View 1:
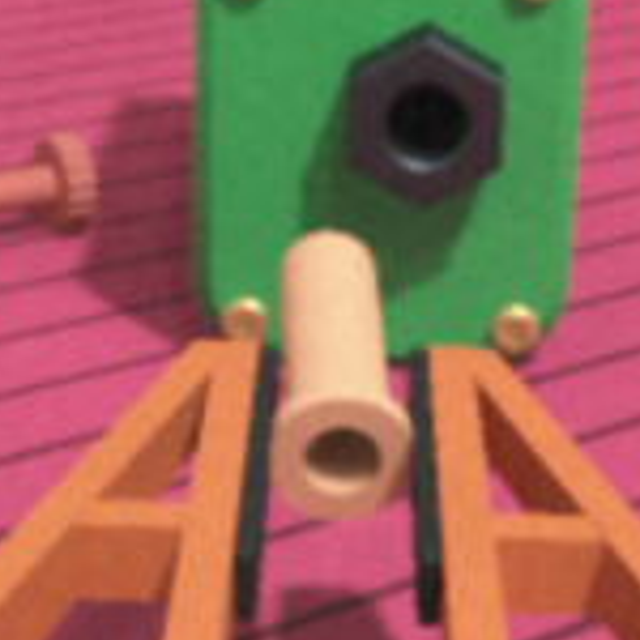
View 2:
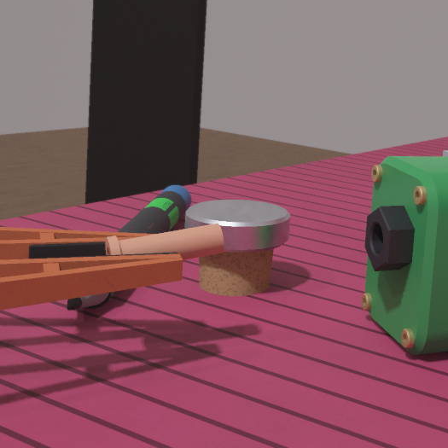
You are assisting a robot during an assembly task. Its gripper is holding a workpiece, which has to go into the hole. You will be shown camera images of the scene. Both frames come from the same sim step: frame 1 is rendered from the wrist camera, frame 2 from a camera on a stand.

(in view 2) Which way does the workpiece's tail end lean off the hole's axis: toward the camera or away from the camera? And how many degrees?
toward, 1°
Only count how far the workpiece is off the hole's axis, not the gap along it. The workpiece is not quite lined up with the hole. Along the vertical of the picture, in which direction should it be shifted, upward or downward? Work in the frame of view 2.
Downward
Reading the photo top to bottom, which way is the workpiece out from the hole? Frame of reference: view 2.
Toward the top
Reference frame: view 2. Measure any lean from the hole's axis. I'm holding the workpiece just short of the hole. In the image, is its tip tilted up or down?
Up
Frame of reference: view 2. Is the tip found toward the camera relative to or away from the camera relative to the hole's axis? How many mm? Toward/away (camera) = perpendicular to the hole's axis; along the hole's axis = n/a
away, 9 mm
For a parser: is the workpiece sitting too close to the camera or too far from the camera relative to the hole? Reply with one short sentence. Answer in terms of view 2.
It is too far from the camera.
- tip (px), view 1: (327, 274)
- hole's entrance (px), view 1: (426, 126)
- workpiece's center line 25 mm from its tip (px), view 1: (341, 456)
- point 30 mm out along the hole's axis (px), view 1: (436, 235)
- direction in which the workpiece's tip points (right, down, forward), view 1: [-0.01, -0.46, 0.89]
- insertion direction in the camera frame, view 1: [0.04, -0.34, 0.94]
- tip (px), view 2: (219, 237)
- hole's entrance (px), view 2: (376, 238)
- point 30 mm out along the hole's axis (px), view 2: (260, 243)
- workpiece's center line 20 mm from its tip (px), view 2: (134, 253)
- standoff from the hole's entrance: 38 mm
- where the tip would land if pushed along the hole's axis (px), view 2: (363, 232)
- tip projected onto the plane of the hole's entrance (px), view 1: (334, 130)
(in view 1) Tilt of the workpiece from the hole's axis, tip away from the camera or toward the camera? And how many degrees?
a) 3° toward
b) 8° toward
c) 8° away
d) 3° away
b
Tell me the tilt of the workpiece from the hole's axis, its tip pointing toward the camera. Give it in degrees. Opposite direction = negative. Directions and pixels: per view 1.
8
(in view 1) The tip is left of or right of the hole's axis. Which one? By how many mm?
left, 9 mm
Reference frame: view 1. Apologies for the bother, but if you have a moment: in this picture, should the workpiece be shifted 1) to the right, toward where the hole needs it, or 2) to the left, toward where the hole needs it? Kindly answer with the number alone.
1
